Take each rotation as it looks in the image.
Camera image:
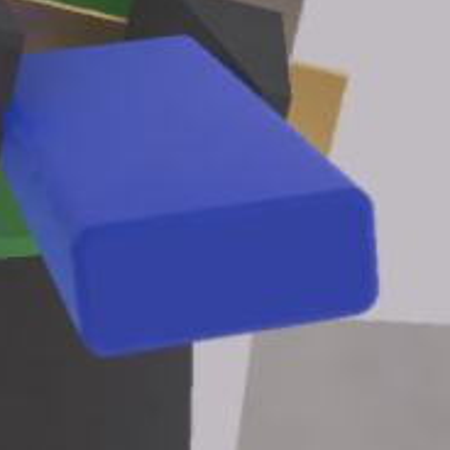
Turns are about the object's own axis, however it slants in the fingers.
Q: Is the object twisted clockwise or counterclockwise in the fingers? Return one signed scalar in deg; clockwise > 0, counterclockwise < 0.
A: -20.7
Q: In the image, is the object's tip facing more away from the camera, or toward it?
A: toward
